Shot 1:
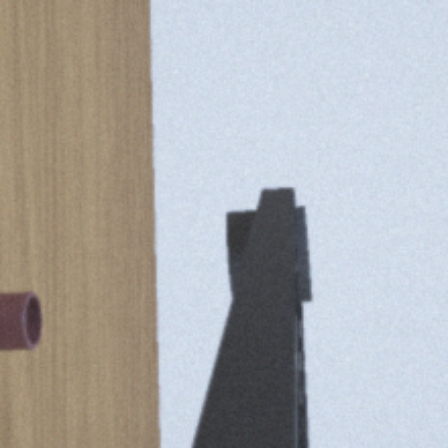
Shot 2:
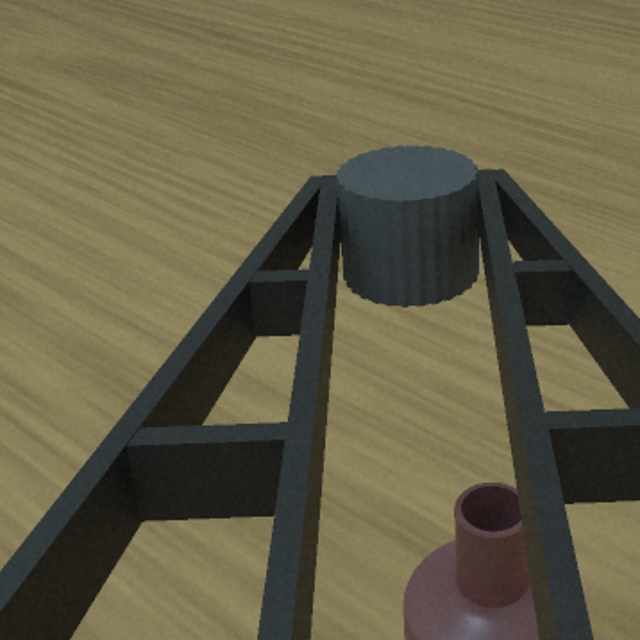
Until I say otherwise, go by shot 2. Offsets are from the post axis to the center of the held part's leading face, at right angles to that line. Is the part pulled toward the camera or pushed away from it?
pushed
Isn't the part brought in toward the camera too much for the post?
No
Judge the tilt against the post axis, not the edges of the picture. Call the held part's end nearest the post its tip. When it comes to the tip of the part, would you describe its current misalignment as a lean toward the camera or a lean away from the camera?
Toward
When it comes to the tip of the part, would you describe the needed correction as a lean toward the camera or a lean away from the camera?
Away
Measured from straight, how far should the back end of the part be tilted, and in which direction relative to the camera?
3°, toward the camera
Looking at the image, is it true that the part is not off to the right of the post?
Yes
